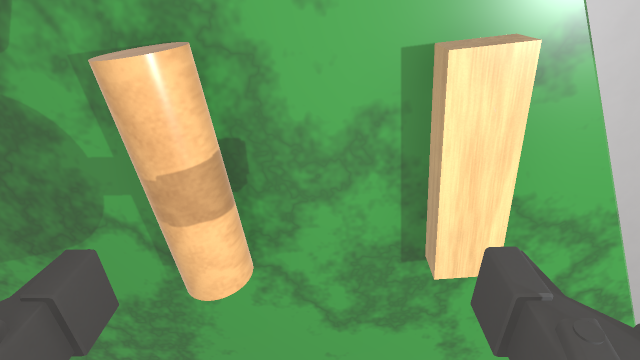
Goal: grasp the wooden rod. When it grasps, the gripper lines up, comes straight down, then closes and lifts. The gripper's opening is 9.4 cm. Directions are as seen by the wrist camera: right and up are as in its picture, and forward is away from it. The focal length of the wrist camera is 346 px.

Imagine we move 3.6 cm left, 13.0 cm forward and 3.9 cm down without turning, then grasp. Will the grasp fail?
Yes.

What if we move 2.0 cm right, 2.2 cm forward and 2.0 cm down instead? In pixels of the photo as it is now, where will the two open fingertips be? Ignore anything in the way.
(214, 321) and (509, 320)

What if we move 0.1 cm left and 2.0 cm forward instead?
(146, 260) and (445, 258)
